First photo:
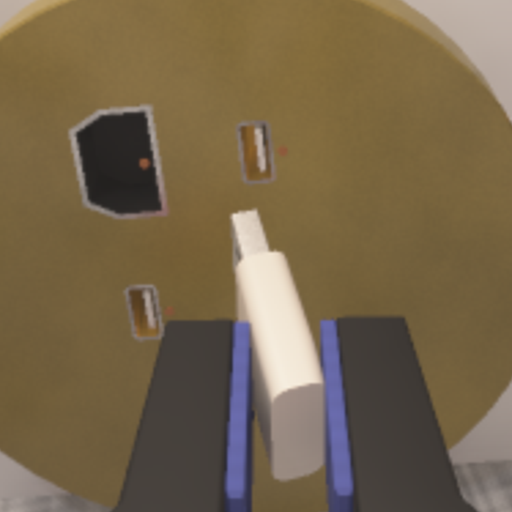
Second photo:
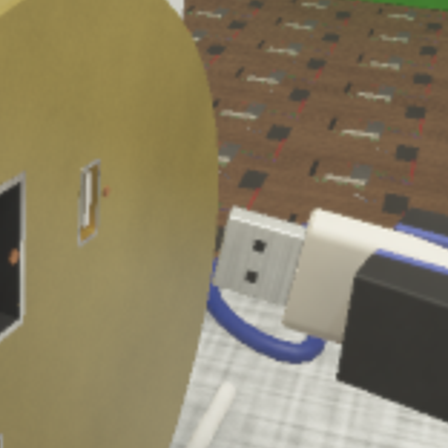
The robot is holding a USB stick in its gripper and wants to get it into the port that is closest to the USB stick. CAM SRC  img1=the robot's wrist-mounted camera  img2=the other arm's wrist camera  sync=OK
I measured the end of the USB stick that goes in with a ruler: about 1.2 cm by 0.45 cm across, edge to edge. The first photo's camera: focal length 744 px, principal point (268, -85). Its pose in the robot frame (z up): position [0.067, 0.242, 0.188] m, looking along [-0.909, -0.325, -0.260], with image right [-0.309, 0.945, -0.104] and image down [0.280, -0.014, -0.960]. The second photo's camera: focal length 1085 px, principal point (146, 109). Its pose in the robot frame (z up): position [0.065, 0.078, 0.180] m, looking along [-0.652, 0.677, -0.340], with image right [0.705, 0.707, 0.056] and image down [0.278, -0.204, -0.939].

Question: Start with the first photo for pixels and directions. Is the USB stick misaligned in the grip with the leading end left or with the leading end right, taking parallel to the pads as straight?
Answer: left
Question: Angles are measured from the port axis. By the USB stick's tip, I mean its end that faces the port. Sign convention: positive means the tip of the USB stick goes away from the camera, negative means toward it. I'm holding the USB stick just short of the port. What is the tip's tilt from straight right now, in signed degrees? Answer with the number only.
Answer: -6
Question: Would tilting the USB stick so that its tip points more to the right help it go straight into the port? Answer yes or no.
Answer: yes
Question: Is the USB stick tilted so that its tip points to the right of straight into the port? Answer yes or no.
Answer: no
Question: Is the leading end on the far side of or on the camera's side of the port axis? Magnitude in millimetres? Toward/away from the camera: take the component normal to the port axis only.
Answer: far side, 0.5 mm
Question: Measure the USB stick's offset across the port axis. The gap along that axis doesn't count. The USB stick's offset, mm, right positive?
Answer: -1.4 mm
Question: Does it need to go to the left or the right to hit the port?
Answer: right
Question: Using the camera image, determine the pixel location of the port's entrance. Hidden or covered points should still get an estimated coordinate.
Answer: (256, 152)
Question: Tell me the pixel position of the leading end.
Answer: (244, 238)
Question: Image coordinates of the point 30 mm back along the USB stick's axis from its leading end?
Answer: (292, 406)
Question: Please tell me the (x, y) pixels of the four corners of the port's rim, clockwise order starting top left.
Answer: (239, 125), (265, 123), (272, 178), (246, 181)
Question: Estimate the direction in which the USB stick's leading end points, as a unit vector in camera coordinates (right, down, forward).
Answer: [-0.24, -0.36, 0.90]
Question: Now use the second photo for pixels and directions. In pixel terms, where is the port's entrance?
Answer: (89, 202)
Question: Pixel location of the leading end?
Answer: (222, 245)
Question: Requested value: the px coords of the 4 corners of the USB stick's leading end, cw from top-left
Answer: (233, 205), (215, 273), (211, 285), (228, 215)
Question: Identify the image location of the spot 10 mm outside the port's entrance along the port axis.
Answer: (142, 217)
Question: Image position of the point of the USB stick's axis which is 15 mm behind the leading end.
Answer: (315, 273)
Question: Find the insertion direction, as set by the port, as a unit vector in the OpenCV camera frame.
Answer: [-0.89, -0.20, 0.41]
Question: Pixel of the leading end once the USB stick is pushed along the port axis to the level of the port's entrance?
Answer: (84, 207)
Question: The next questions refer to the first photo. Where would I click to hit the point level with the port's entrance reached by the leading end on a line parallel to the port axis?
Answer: (249, 154)
